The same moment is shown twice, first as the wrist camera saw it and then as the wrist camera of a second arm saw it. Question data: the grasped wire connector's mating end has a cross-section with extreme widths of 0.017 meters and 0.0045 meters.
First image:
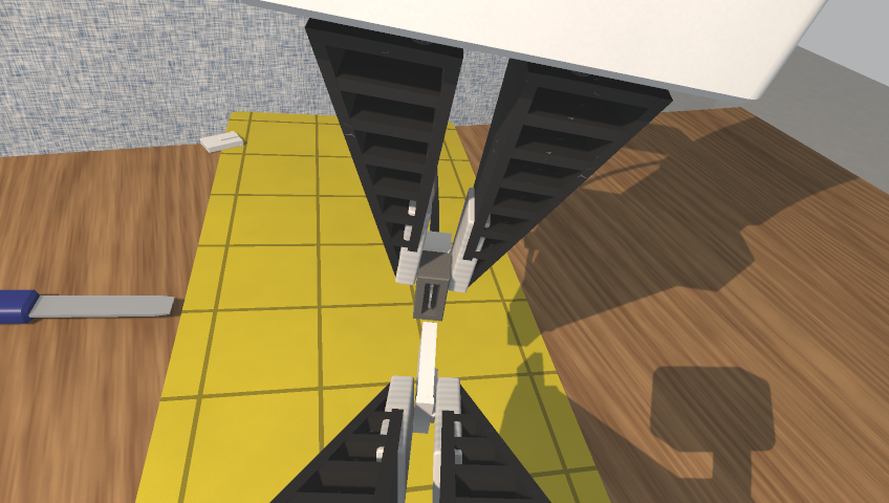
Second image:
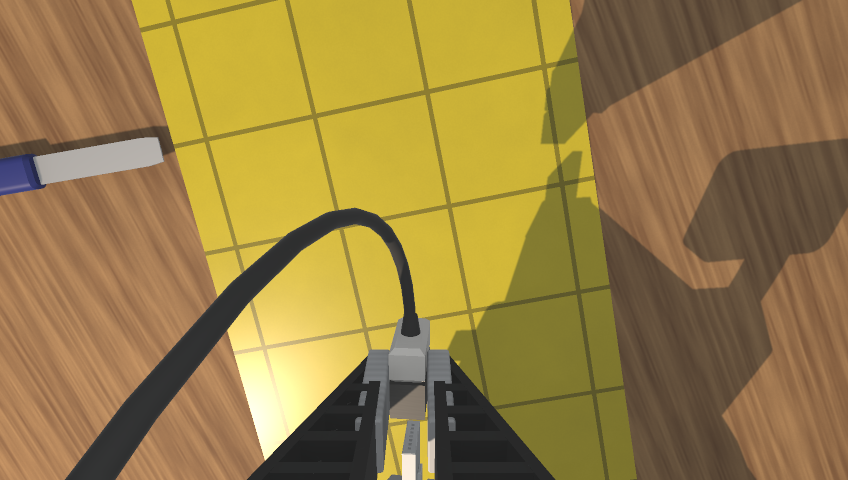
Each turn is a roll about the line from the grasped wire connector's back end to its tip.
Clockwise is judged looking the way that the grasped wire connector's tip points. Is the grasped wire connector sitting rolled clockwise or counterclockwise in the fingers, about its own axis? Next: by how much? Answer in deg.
clockwise, 5 degrees
